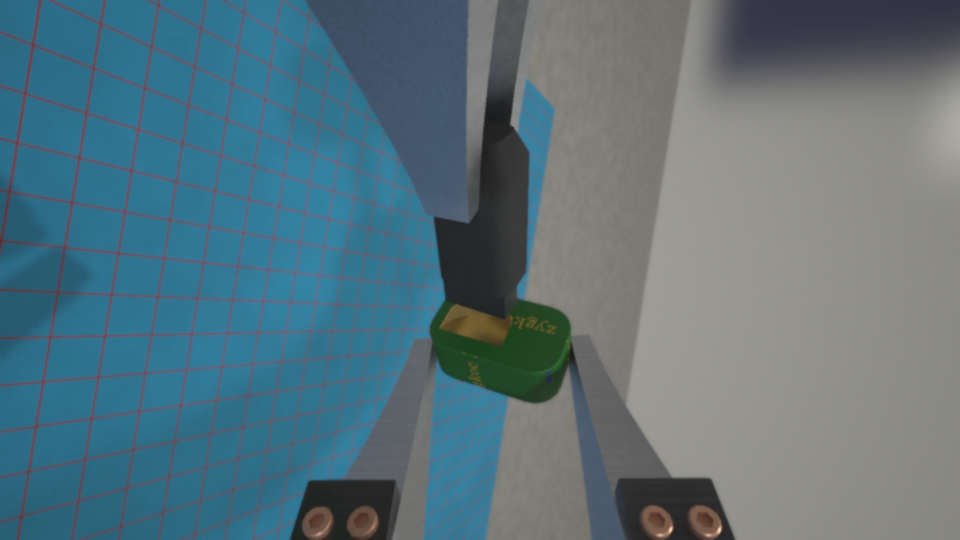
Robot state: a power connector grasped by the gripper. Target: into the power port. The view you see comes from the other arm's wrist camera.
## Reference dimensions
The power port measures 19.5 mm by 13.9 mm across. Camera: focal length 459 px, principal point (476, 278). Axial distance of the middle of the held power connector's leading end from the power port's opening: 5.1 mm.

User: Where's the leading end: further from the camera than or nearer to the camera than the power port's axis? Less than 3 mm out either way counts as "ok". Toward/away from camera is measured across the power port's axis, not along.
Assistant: Further
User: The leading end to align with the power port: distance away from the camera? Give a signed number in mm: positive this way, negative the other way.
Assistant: -3.9
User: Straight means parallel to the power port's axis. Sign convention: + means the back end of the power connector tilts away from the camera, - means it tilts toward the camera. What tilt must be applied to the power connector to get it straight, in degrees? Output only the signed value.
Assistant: -6
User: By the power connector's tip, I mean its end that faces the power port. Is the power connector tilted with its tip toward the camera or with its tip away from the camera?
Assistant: It's tilted 6° with its tip toward the camera.
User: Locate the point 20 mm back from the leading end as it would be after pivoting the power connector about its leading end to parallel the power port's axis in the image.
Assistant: (477, 245)
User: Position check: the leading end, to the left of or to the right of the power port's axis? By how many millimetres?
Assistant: 2.8 mm right
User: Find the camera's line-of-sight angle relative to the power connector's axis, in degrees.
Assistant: 48
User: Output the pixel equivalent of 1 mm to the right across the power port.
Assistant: 3.4
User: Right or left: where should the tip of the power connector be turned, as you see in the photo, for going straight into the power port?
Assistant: right
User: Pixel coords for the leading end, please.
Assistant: (485, 296)
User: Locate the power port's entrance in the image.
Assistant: (478, 319)
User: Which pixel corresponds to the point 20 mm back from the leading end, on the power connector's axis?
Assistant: (482, 239)
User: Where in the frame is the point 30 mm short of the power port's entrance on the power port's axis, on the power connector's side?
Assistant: (466, 242)
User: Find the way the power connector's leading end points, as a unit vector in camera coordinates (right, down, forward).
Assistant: [0.05, 0.77, 0.63]
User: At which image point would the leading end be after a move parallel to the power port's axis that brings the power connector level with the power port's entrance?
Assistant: (486, 307)
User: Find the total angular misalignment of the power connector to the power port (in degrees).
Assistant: 7
